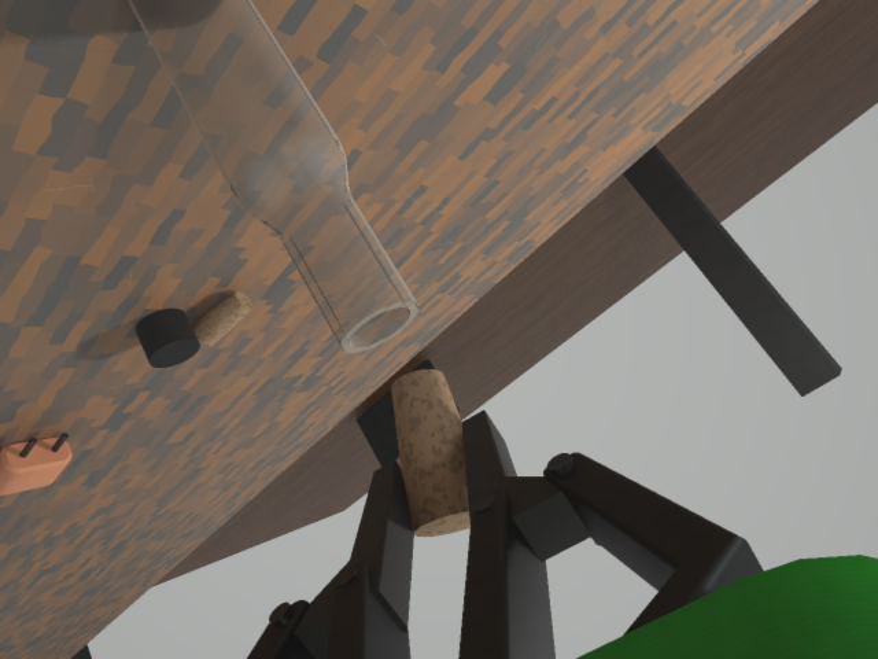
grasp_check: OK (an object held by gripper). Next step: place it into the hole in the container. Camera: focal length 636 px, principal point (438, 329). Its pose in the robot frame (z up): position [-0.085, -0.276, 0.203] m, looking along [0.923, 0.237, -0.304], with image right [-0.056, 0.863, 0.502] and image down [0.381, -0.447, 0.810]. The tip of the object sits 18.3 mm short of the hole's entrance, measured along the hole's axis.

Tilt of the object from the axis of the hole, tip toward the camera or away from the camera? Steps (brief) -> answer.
If it were straight, the object would be seen about 75° from end-on
It's seen about 65° from end-on
Its rear end leans 75 - 65 = 10° toward the camera, so its tip points away from the camera
Answer: away

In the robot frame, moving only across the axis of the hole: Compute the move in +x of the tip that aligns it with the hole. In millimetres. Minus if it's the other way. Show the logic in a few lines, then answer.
Move right ≈ -1.2 mm, along [-0.17, 0.98, 0.00]
Move away from the camera ≈ 0.9 mm, along [0.98, 0.17, 0.00]
x: -1.2 × -0.17 + 0.9 × 0.98 = 1.1 mm
Answer: 1.1

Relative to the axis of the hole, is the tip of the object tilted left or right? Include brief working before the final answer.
Tip at (417, 382)
30 mm back along its center line: (446, 496)
If it were straight, that would be at (478, 486)
The difference has a component of 32.9 px left
At about 4.22 px/mm, that's 32.9 / 4.22 = 7.8 mm
Its rear end leans asin(7.8 / 30) = 15° that way, so its tip points right
Answer: right

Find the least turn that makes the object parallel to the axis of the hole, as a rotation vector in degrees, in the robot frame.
[-17, 8, 0]

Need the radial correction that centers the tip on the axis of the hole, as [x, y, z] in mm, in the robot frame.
[1.1, -1.0, 0.0]
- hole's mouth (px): (380, 327)
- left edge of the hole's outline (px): (350, 345)
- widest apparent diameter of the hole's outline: 68 px
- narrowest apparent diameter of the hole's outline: 24 px
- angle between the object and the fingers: 45°
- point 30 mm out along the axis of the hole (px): (437, 424)
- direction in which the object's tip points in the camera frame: [-0.24, -0.84, 0.48]
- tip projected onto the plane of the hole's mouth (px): (383, 324)
